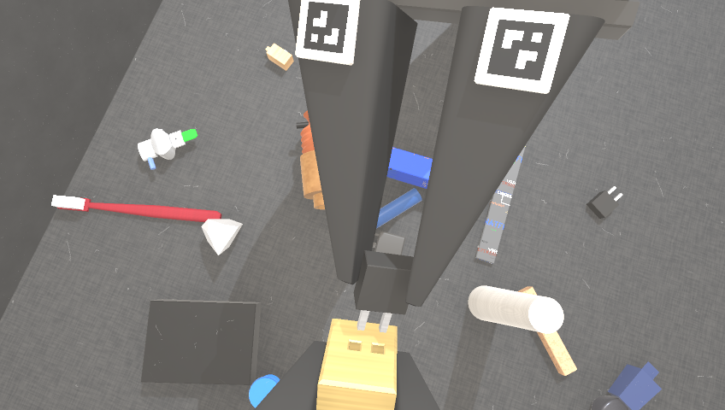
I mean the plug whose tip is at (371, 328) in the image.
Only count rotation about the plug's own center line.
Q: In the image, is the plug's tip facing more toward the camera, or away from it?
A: away

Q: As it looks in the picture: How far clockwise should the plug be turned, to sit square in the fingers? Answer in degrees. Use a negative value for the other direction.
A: +30

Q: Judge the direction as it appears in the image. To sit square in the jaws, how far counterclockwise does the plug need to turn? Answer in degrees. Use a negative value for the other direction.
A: -30
